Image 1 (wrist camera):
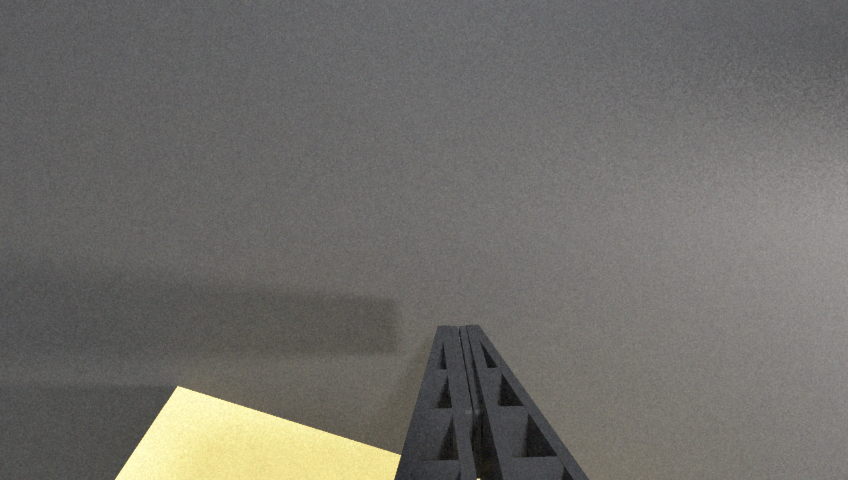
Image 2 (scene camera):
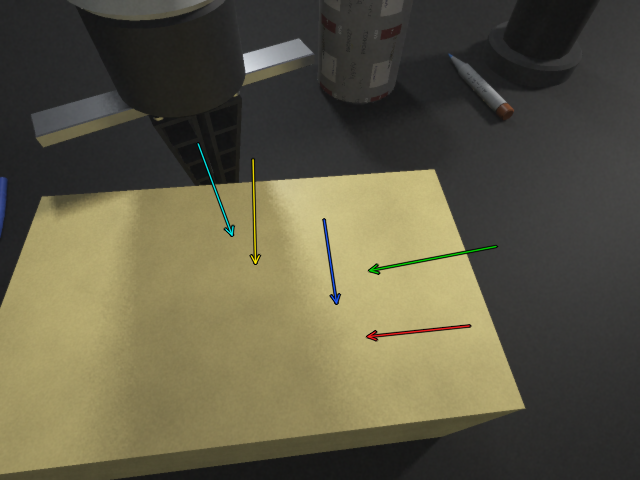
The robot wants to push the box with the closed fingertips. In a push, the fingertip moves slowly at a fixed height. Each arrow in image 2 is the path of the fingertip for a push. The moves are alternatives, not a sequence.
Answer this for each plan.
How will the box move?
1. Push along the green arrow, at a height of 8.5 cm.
It slides along with almost no turn.
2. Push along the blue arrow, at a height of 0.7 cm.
It slides, and turns clockwise by about 20° (seen from above).
